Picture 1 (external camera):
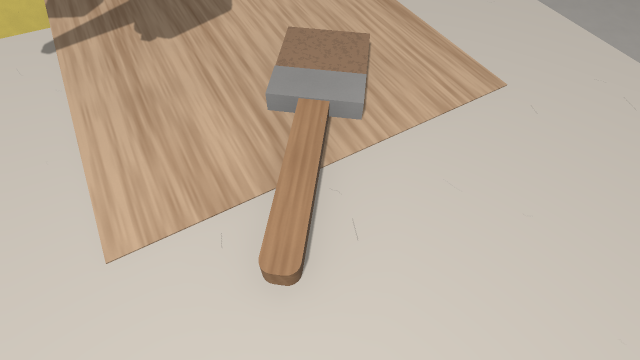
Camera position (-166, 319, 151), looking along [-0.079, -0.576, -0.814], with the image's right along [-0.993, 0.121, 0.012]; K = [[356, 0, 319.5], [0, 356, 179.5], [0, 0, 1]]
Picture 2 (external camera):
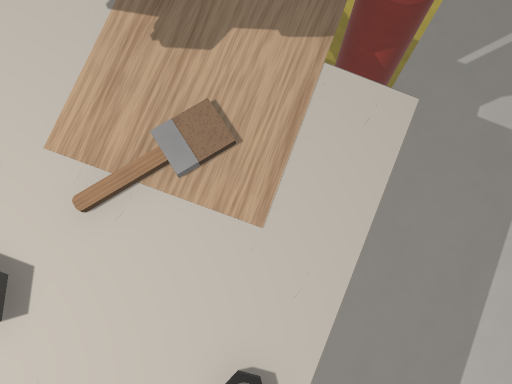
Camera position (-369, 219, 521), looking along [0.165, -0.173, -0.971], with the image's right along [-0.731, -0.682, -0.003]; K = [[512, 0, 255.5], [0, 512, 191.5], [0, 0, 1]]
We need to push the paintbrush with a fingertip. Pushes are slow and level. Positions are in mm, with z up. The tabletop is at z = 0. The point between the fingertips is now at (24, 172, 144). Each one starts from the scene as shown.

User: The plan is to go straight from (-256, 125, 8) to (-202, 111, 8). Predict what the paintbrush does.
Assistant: It slides, and turns counterclockwise by about 15° (seen from above).

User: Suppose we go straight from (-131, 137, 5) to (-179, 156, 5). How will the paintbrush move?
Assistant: It slides along with almost no turn.

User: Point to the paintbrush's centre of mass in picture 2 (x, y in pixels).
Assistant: (167, 152)

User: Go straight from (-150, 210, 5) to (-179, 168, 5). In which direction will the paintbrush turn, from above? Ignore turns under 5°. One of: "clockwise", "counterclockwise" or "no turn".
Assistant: counterclockwise

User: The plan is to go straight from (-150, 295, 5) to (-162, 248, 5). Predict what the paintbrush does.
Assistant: It slides along with almost no turn.

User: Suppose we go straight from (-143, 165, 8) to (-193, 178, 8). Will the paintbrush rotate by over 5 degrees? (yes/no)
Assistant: yes

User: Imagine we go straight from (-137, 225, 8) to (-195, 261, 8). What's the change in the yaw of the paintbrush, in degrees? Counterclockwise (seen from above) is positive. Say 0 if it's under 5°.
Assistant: 23

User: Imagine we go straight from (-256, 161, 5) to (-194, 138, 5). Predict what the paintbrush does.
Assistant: It slides, and turns counterclockwise by about 15° (seen from above).

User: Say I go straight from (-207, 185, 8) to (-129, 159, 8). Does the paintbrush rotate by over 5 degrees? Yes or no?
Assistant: Yes

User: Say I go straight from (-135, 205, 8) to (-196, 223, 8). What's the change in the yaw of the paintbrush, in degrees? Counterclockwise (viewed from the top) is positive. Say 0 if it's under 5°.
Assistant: 26
